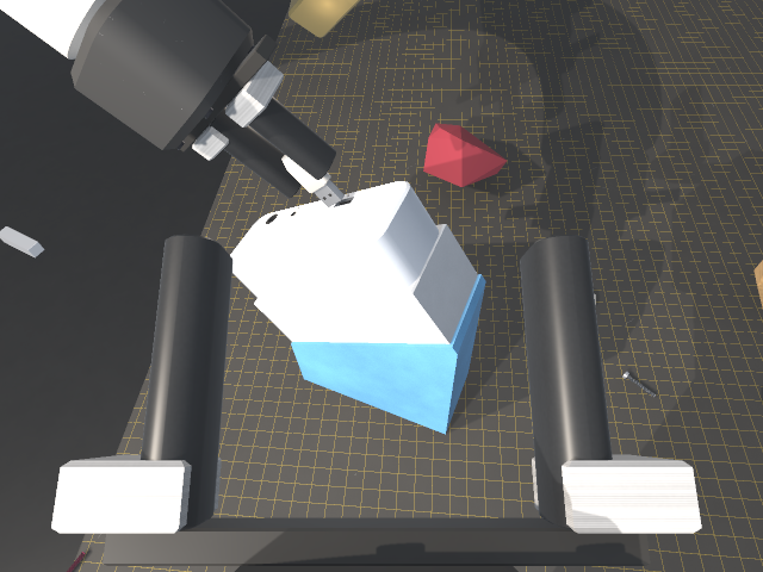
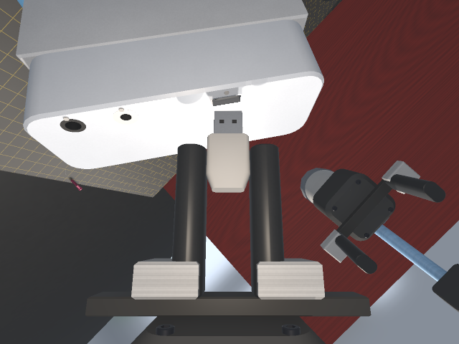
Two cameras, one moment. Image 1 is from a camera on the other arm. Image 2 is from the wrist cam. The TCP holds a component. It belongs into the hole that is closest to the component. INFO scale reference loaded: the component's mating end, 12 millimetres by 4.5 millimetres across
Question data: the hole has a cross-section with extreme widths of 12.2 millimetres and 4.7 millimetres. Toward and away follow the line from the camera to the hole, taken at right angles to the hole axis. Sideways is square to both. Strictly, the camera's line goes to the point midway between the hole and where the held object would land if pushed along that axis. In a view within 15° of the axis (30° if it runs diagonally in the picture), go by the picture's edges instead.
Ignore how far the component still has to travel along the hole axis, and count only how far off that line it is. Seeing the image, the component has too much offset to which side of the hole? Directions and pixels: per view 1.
The left

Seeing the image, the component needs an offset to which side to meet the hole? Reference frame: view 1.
The right

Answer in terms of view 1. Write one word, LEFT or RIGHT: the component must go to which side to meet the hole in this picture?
RIGHT

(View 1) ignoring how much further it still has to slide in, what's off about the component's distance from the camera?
it's too close

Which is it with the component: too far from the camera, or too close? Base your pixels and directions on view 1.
Too close to the camera, 2.6 mm.

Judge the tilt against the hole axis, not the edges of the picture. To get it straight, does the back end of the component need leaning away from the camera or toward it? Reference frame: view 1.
Toward the camera

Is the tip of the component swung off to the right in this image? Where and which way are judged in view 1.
Yes.

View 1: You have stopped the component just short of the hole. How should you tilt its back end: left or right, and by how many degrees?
Right, 7°
